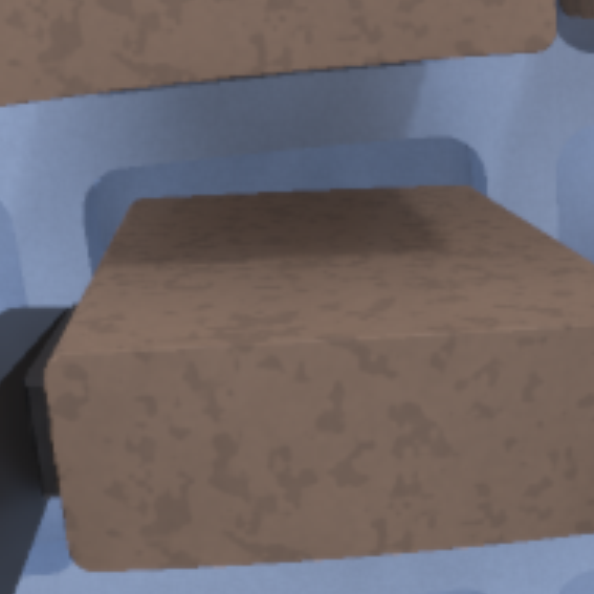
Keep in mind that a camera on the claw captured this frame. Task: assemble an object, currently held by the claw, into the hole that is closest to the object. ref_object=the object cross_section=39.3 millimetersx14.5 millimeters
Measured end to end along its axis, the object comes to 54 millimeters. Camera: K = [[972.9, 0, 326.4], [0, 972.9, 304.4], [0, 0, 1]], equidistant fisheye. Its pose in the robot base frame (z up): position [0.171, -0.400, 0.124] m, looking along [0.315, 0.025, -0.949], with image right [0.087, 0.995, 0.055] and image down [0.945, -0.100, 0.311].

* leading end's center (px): (306, 253)
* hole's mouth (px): (289, 245)
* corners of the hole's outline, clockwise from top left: (76, 173), (484, 132), (492, 316), (105, 355)
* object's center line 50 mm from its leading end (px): (374, 424)
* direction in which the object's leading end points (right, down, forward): [-0.11, -0.27, 0.96]

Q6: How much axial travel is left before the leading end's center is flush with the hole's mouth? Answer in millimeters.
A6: Hard to tell when looking along the axis: probably 0 to 8 mm. A side view would settle it.
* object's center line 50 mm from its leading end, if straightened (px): (333, 457)
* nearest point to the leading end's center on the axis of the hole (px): (289, 254)
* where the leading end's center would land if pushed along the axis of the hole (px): (305, 245)

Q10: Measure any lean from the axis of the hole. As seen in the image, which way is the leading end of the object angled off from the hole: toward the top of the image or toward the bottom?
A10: bottom

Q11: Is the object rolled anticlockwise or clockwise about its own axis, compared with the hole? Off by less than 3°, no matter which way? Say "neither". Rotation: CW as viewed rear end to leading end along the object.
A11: clockwise

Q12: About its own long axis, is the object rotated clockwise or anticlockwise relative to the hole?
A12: clockwise

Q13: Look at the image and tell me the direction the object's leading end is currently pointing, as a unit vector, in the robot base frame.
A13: [0.04, -0.06, -1.00]

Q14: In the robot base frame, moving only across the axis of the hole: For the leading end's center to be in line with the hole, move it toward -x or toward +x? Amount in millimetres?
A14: -x, 0.1 mm

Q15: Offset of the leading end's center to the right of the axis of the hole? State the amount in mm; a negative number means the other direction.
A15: 1.9

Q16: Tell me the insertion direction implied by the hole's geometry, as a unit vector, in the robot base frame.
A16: [0.00, 0.00, -1.00]

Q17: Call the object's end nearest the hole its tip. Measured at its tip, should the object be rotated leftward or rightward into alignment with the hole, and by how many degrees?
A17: Rightward, 3.0°

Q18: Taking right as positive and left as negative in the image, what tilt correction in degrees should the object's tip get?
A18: 3.0°
